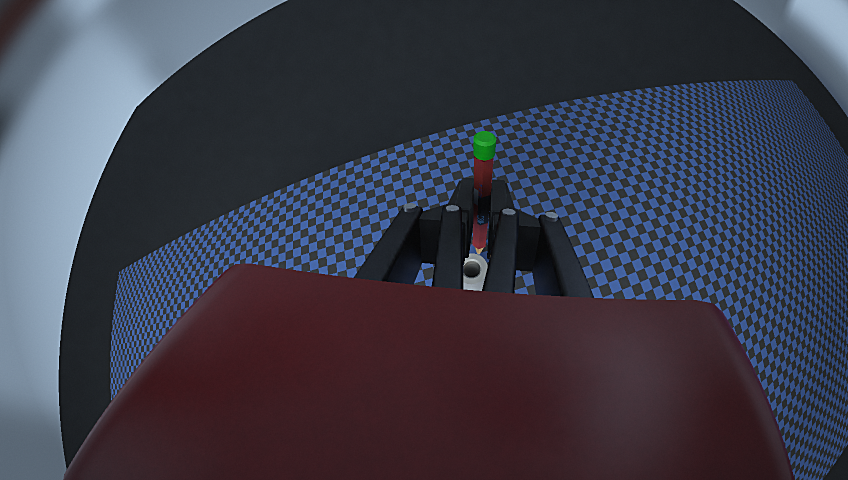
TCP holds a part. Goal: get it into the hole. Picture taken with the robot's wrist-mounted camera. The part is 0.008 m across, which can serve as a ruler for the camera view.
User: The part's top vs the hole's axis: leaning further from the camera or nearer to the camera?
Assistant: Further
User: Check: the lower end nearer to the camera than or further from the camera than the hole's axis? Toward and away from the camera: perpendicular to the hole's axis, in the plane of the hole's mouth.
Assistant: Further
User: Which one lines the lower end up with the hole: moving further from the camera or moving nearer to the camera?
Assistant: Nearer
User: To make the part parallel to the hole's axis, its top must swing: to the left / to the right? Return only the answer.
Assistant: Left
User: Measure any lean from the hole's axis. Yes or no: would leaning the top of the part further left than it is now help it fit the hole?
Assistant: yes
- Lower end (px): [478, 254]
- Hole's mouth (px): [471, 268]
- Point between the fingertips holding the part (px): [482, 200]
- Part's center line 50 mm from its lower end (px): [482, 202]
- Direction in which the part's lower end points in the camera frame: [0.12, 0.50, 0.86]
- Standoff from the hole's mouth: 14 mm
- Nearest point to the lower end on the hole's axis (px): [470, 261]
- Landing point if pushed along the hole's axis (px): [479, 262]
